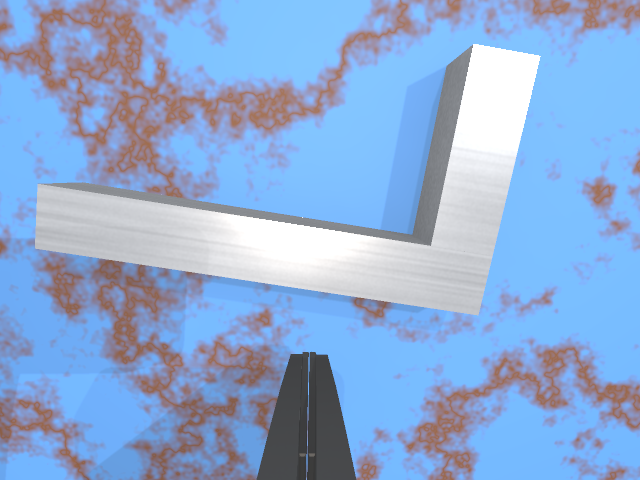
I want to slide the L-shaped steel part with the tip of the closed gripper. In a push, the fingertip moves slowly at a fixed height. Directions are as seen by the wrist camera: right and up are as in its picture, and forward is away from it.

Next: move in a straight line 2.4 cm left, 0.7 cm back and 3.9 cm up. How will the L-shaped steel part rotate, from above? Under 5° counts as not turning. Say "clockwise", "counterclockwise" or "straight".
clockwise
